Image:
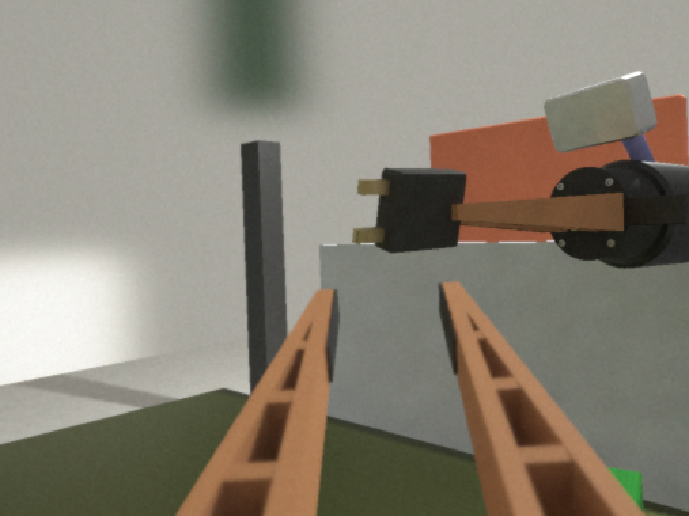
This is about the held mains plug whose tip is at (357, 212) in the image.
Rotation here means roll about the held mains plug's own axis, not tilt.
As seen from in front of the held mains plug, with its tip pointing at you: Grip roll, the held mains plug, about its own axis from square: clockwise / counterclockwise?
Clockwise
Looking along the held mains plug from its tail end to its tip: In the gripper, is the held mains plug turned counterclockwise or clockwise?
Counterclockwise
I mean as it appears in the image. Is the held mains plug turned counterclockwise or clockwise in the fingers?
Clockwise
